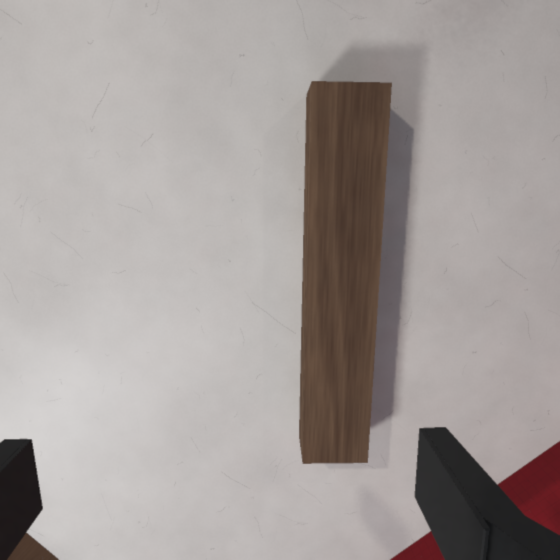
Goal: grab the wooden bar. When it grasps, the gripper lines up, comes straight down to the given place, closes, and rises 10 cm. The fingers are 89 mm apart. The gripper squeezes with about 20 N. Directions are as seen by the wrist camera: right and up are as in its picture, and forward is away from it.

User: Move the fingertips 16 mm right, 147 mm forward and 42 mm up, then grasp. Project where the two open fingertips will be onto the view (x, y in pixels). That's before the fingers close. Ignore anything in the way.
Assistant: (212, 285) and (360, 282)

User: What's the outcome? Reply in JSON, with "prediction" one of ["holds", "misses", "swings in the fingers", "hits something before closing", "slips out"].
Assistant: {"prediction": "hits something before closing"}
